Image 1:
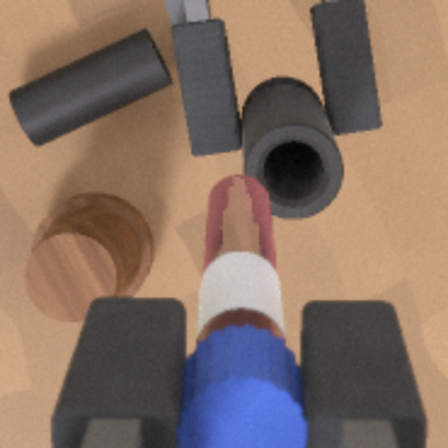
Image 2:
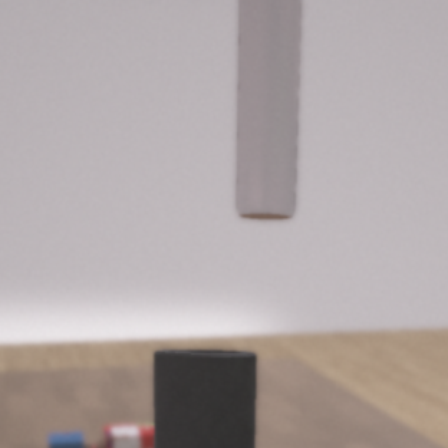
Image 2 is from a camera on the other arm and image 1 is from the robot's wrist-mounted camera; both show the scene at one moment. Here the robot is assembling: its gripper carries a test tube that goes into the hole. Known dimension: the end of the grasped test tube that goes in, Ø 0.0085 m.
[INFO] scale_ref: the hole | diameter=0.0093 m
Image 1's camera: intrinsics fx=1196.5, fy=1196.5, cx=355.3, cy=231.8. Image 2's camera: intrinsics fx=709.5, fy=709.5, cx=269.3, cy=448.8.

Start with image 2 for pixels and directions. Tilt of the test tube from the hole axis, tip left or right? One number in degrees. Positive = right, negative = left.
0
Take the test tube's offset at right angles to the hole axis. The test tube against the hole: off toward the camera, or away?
toward the camera
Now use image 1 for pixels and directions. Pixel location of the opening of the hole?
(294, 172)
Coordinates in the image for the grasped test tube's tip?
(238, 203)
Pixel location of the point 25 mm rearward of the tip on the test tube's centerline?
(239, 261)
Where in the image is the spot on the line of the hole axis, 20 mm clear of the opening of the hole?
(301, 209)
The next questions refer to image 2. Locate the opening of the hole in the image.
(205, 351)
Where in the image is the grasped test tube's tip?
(265, 217)
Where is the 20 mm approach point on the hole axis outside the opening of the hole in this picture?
(206, 208)
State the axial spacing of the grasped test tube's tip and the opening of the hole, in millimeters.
19
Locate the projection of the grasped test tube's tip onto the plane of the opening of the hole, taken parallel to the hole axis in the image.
(262, 352)
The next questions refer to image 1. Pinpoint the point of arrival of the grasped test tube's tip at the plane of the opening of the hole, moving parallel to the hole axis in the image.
(238, 168)
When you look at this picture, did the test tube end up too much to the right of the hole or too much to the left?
left
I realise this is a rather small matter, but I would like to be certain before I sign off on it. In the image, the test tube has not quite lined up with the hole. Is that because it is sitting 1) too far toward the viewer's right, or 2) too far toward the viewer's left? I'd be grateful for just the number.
2
